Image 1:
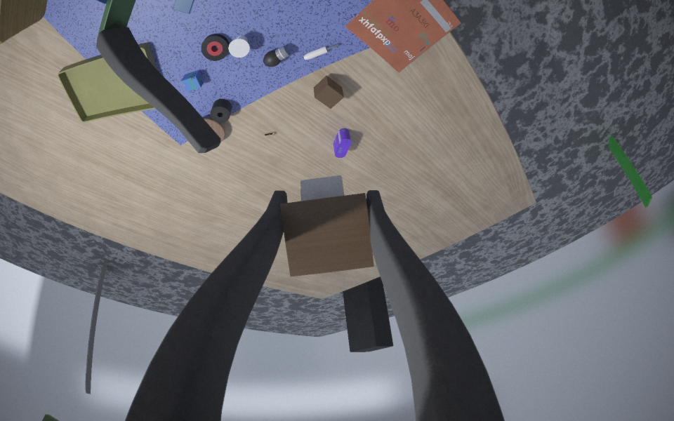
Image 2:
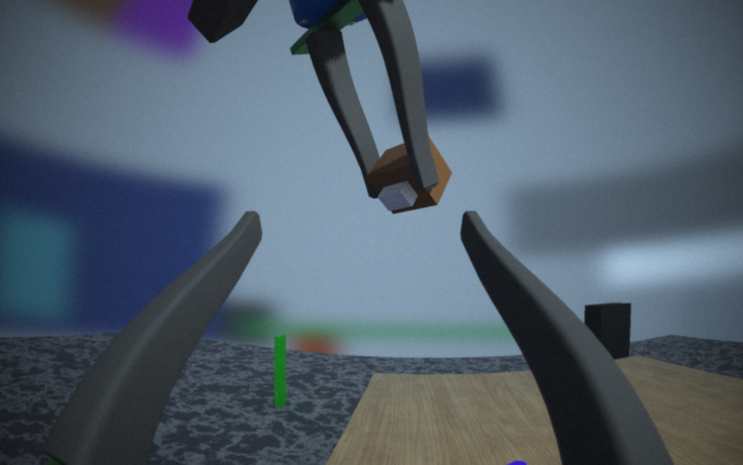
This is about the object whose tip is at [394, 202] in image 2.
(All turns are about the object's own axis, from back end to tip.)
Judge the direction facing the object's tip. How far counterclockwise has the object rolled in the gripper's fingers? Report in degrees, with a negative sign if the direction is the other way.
0.0

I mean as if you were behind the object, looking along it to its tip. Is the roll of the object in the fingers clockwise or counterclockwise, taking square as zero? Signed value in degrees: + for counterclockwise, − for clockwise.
0.0

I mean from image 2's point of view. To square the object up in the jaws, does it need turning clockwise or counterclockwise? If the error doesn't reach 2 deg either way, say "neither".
neither
